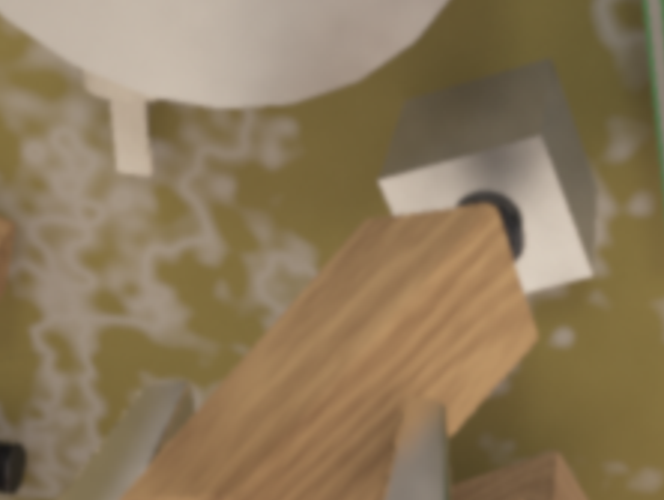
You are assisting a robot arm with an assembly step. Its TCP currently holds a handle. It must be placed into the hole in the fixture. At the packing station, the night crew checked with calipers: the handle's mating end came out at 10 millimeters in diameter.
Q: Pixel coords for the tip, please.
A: (493, 233)

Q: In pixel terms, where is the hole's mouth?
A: (487, 222)

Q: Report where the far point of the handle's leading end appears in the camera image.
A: (488, 262)

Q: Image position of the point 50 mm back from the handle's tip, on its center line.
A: (318, 429)

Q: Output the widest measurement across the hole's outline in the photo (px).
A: 73 px

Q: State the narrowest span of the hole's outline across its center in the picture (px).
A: 63 px

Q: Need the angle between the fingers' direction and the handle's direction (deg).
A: 18°

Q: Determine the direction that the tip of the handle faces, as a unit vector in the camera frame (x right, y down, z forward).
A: [0.33, -0.54, 0.77]

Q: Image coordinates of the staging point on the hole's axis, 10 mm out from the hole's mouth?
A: (480, 259)

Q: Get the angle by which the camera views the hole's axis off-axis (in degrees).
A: 30°

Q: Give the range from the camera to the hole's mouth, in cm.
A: 20.3 cm

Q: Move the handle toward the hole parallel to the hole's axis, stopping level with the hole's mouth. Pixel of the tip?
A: (498, 204)

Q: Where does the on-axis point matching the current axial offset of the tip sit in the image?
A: (482, 251)

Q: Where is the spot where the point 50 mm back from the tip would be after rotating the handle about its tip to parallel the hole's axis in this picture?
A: (453, 464)

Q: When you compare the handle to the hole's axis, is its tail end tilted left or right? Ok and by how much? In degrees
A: left, 18°

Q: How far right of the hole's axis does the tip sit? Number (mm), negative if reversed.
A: 1.1

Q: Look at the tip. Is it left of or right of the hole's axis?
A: right

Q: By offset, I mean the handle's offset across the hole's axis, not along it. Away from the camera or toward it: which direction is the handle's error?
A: Toward the camera.

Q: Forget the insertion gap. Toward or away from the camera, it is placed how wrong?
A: Too much toward the camera

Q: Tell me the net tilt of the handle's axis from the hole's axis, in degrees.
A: 18°
